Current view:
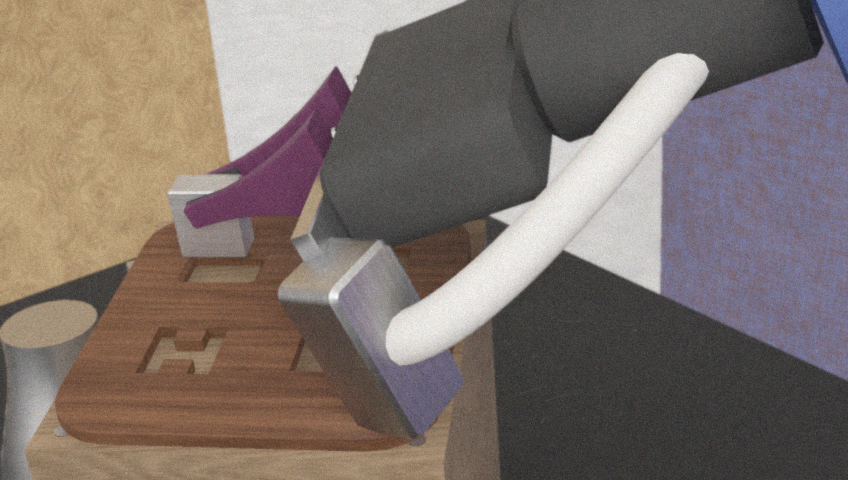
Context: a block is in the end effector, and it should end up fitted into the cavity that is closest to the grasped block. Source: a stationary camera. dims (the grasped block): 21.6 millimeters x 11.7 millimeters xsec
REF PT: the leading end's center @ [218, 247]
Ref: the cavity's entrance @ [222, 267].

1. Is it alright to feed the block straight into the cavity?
Yes. It's lined up and straight, so push it straight in.
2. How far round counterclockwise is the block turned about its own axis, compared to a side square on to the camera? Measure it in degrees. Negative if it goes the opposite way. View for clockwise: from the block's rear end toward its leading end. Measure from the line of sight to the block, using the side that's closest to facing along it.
-22
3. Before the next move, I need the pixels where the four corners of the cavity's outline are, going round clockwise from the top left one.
[193, 255], [263, 255], [252, 279], [181, 279]
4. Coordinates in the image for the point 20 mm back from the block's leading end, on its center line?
[207, 195]
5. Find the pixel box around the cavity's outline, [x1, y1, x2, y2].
[181, 255, 263, 279]
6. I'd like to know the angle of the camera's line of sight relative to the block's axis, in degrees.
59 degrees
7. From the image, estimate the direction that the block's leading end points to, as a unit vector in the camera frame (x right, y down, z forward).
[0.09, 0.84, 0.54]
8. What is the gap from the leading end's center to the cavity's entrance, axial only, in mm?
7.6 mm
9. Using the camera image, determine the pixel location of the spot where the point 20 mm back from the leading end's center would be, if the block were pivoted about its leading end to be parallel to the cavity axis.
[207, 195]
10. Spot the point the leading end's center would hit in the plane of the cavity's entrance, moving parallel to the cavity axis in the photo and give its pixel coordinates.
[222, 267]
